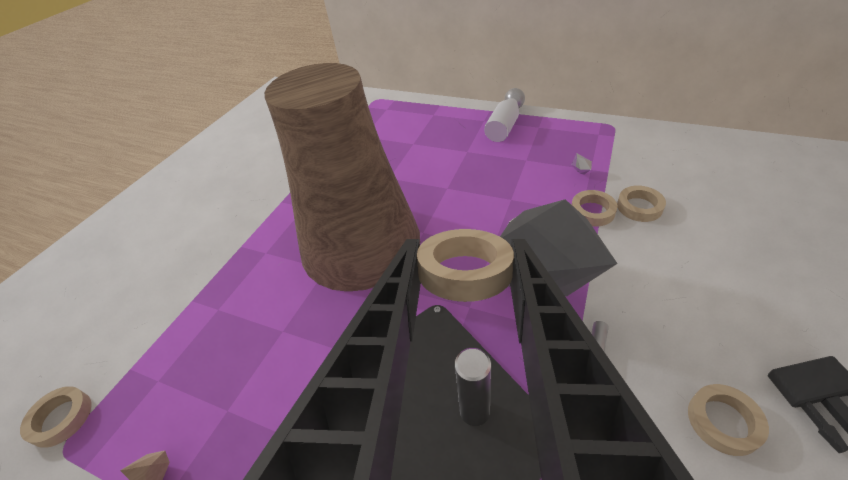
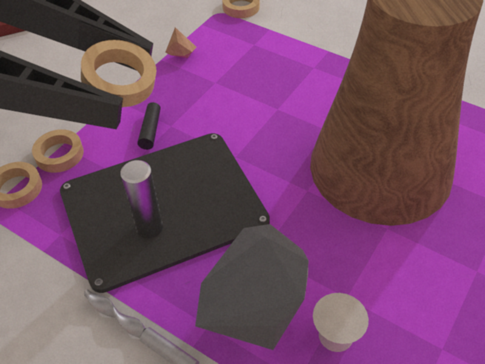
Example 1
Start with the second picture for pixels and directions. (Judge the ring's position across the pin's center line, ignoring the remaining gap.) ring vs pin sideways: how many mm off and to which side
2.3 mm, right
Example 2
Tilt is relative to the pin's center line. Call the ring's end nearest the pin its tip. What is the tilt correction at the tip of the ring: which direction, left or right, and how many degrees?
Right, 12.6°
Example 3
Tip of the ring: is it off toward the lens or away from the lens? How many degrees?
Away from the lens, 10.1°
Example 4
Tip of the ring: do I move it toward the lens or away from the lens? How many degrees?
Toward the lens, 10.1°
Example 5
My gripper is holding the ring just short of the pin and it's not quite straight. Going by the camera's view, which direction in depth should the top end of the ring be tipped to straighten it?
Away from the camera
